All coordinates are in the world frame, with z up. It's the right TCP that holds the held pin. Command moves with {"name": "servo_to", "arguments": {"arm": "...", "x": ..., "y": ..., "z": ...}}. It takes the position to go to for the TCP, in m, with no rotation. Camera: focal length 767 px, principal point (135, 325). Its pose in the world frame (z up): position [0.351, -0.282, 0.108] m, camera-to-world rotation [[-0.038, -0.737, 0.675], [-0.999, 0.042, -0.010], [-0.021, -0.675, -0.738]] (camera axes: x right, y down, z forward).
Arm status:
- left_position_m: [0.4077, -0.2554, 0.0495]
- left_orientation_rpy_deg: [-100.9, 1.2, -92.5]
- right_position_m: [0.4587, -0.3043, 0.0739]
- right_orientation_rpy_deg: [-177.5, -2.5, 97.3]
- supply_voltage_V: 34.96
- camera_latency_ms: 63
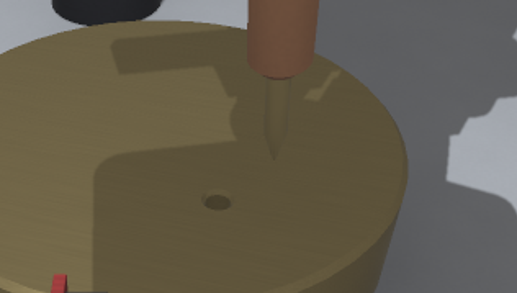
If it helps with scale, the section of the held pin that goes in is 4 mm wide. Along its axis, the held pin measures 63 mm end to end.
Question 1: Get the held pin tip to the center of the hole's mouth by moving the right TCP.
{"name": "servo_to", "arguments": {"arm": "right", "x": 0.4542, "y": -0.2941, "z": 0.0689}}
